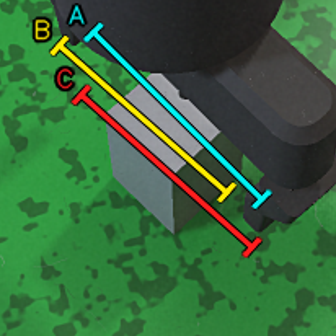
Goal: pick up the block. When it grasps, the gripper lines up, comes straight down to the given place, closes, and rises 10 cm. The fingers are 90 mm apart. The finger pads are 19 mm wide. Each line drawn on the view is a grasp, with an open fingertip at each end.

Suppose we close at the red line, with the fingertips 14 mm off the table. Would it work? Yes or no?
Yes
